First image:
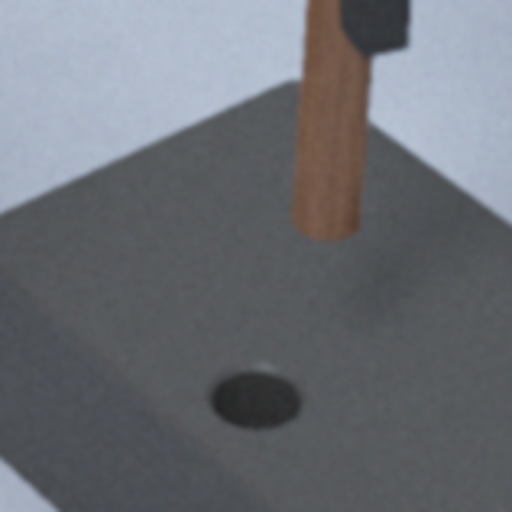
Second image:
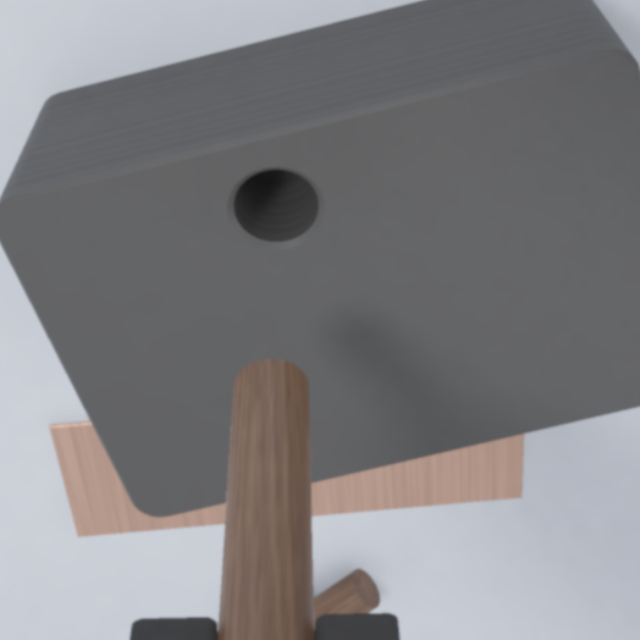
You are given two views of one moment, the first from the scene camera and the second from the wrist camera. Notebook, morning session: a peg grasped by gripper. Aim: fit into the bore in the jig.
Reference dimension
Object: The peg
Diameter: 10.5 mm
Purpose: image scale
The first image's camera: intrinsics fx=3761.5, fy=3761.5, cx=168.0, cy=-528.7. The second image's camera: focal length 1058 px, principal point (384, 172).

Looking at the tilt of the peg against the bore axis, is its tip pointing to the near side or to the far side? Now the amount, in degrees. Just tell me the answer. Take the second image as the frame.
near side, 1.5°

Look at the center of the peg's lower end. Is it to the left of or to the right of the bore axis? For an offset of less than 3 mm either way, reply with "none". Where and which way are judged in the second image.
none

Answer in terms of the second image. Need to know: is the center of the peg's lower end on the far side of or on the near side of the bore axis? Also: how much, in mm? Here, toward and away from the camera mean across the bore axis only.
far side, 10.5 mm

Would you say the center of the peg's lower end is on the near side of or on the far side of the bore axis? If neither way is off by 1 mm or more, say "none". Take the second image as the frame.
far side

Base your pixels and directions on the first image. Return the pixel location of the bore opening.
(256, 395)

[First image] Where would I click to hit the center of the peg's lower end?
(326, 219)

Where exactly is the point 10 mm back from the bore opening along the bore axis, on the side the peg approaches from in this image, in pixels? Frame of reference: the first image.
(258, 344)

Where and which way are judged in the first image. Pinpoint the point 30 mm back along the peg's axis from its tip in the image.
(338, 53)

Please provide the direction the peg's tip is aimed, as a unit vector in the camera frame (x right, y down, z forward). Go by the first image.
[-0.04, 0.90, 0.44]

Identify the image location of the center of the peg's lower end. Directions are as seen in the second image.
(271, 387)

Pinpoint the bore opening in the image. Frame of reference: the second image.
(276, 209)

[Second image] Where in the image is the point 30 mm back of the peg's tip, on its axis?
(267, 564)

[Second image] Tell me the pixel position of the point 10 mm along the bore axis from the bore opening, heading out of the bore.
(275, 243)

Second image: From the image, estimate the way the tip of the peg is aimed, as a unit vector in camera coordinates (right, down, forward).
[-0.08, -0.51, 0.86]

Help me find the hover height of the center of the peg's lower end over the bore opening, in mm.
30.9 mm

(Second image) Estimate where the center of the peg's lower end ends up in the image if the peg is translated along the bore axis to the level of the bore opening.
(274, 263)

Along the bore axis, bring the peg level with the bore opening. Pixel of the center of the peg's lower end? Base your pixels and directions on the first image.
(319, 381)
